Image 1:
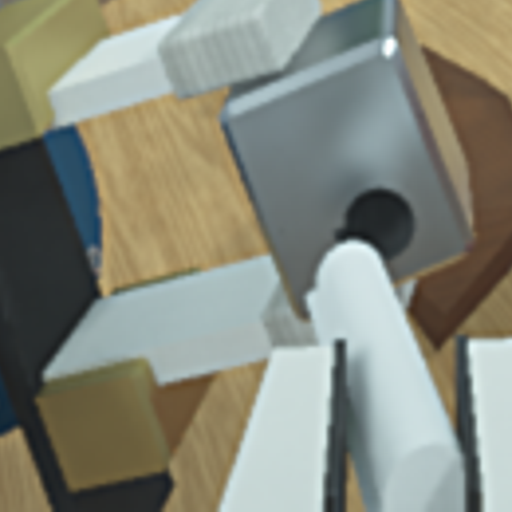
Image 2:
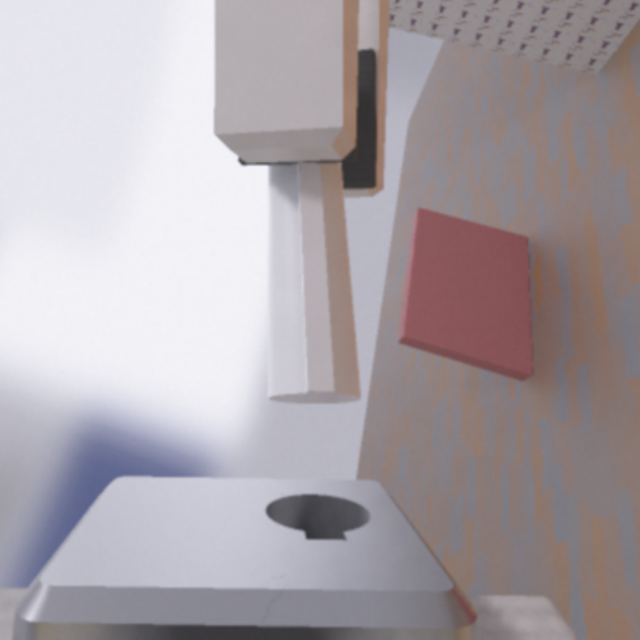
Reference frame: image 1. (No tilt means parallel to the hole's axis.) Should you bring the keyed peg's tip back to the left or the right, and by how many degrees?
The right, 13°

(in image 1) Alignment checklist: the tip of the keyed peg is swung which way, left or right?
left

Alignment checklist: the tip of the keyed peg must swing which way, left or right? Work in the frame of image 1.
right

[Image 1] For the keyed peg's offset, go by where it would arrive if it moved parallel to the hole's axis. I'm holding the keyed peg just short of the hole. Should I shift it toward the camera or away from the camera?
I should shift it toward the camera.

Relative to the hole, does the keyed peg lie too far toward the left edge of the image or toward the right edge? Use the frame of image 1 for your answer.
It lies too far toward the left edge.

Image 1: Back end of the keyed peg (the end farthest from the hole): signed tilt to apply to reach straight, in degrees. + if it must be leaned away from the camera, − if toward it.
6°

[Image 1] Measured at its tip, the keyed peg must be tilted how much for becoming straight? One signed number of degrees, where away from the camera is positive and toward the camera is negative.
-6°

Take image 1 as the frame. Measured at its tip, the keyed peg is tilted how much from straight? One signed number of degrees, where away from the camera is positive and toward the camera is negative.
+6°
